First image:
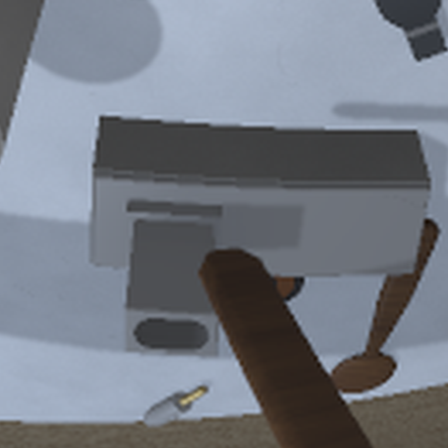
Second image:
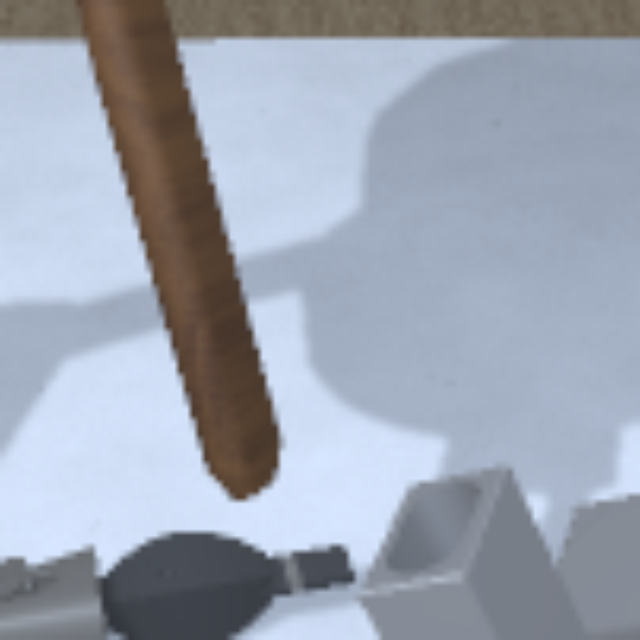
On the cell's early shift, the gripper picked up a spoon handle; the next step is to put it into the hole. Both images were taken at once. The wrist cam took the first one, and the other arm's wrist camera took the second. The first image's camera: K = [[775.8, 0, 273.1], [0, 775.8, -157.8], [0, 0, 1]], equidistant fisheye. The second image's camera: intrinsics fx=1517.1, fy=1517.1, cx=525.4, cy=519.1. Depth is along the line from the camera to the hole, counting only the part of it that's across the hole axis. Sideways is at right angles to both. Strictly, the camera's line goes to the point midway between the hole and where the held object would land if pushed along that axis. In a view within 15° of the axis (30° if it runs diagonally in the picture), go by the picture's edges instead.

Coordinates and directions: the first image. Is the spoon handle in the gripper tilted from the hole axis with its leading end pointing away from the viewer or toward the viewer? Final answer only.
Toward

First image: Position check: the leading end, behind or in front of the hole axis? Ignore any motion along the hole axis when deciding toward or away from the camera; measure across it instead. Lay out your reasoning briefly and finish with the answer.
The first image: leading end at [224, 255], hole at [171, 334]
The second image: leading end at [254, 488], hole at [434, 526]
Let g be the gap along the axis, d the offset away from the first image's camera, and s the offset to the right in the first image
s ≈ 10.5 mm
In the first image it looks -15.2 mm out along the axis: 0.64 g + 0.77 d - 0.04 s = -15.2
In the second image it looks 12.7 mm out along the axis: 0.87 g - 0.21 d + 0.44 s = 12.7
Solving: g = 3.9 mm, d = -22.4 mm
Final answer: In front

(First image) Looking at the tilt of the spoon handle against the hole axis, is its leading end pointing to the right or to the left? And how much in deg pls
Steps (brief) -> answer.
Leading end at [224, 255]
30 mm back along its center line: [283, 370]
If it were straight, that would be at [234, 360]
The difference has a component of 50.0 px to the right
At about 6.65 px/mm, that's 50.0 / 6.65 = 7.5 mm
Its back end leans asin(7.5 / 30) = 14° that way, so its leading end points to the left
Final answer: Left, 14°
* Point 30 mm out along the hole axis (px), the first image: [171, 439]
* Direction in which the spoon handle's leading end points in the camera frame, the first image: [-0.35, -0.18, 0.92]
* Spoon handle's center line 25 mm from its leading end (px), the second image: [193, 266]
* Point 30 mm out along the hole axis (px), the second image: [304, 270]
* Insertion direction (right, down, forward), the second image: [0.36, 0.78, 0.51]
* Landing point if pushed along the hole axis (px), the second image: [270, 515]
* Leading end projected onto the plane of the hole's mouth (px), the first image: [223, 244]
